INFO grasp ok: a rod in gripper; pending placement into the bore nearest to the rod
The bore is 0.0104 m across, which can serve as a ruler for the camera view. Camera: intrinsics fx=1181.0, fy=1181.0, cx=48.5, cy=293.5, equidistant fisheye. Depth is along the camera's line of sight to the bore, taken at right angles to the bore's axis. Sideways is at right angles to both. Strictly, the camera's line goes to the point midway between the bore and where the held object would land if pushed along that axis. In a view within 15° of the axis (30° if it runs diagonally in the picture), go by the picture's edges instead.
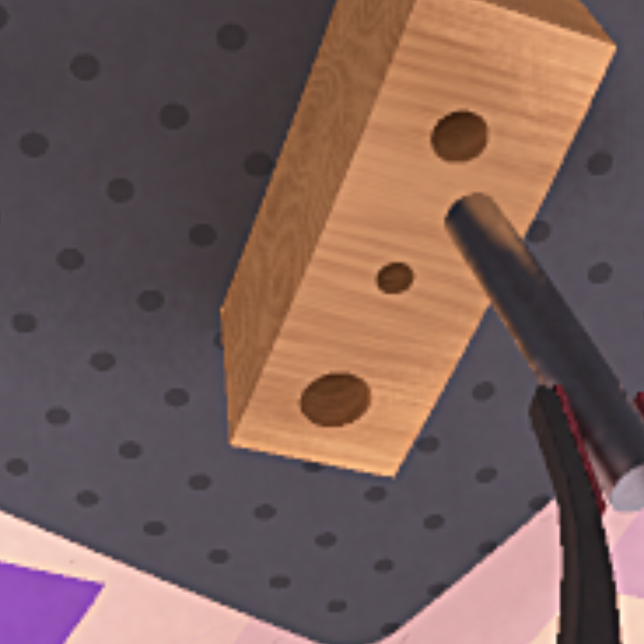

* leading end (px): [471, 217]
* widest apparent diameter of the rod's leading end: 57 px
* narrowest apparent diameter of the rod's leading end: 43 px
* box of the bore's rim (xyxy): [430, 110, 488, 163]
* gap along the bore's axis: 16.1 mm
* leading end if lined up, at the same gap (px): [481, 186]
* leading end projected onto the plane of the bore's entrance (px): [450, 167]

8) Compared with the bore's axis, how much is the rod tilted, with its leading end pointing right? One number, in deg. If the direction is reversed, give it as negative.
-8.2

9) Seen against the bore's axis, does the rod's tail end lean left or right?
right

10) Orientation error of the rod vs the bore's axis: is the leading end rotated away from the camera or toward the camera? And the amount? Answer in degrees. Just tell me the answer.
toward, 5.8°

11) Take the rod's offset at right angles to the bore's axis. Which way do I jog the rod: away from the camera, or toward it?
toward

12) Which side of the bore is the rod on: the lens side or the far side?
the far side
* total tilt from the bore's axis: 10.0°
